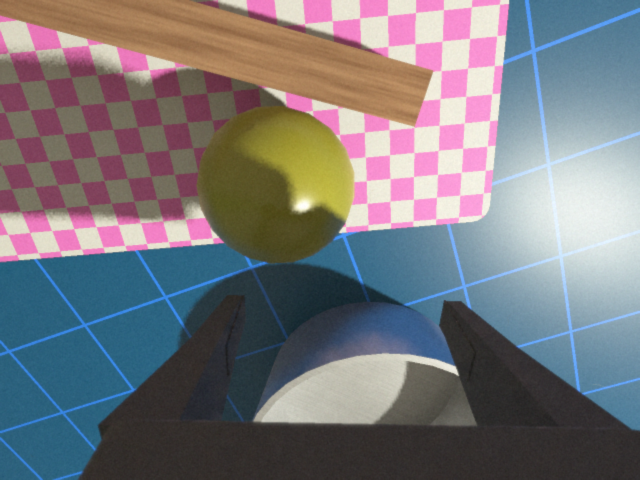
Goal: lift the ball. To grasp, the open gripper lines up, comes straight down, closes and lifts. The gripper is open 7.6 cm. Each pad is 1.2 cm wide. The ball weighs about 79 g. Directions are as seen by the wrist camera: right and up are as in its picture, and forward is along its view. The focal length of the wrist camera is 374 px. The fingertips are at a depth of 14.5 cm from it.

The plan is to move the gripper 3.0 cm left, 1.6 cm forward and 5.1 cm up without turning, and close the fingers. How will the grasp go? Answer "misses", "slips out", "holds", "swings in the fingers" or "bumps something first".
holds

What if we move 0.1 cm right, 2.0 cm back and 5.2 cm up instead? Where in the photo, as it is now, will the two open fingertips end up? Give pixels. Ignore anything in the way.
(237, 160) and (465, 168)

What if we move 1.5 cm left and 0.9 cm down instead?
(206, 331) and (403, 336)

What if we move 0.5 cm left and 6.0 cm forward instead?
(258, 287) and (396, 291)

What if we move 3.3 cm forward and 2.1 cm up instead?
(259, 251) and (418, 256)

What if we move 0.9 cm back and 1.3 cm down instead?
(240, 349) and (449, 354)

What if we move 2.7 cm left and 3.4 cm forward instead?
(203, 295) and (362, 299)

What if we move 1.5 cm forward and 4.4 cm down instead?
(252, 404) and (429, 407)
